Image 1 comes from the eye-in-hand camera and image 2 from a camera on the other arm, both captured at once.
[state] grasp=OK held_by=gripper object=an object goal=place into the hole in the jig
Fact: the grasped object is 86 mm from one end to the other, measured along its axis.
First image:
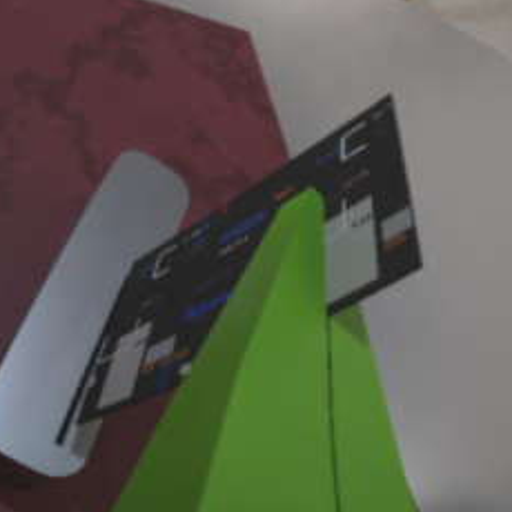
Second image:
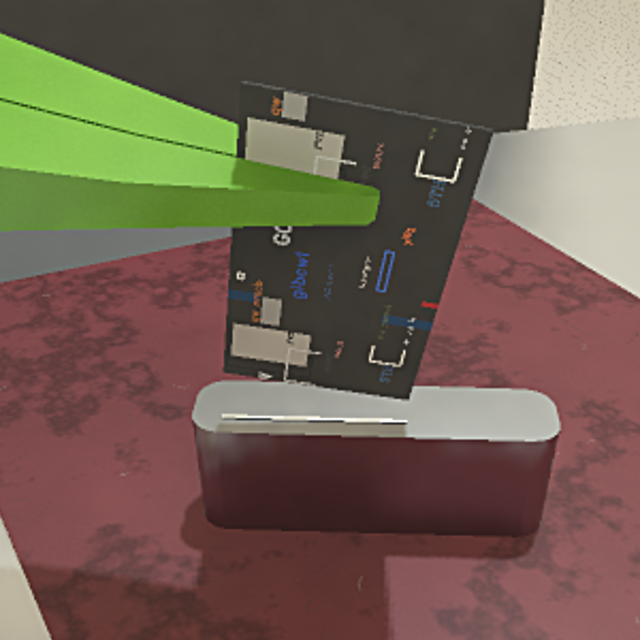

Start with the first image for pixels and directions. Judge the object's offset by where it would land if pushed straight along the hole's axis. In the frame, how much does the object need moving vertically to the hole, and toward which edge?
1 mm, toward the bottom edge
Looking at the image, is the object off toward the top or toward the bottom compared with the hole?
It's off toward the top of the image.
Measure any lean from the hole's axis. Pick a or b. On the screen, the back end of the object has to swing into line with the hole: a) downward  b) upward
a
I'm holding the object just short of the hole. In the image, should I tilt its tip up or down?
Up
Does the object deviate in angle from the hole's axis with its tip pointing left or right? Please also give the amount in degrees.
15 deg left
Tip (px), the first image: (107, 335)
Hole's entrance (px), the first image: (96, 354)
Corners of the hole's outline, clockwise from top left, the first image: (126, 278), (130, 280), (62, 441), (57, 438)
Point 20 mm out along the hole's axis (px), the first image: (123, 328)
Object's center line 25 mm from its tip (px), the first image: (173, 299)
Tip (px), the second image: (317, 386)
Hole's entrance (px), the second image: (314, 419)
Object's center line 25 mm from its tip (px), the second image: (329, 321)
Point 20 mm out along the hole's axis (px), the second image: (313, 360)
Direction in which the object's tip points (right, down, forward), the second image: [-0.18, 0.55, 0.81]
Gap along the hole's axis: 11 mm
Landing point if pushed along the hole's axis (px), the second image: (317, 417)
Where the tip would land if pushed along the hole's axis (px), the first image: (93, 349)
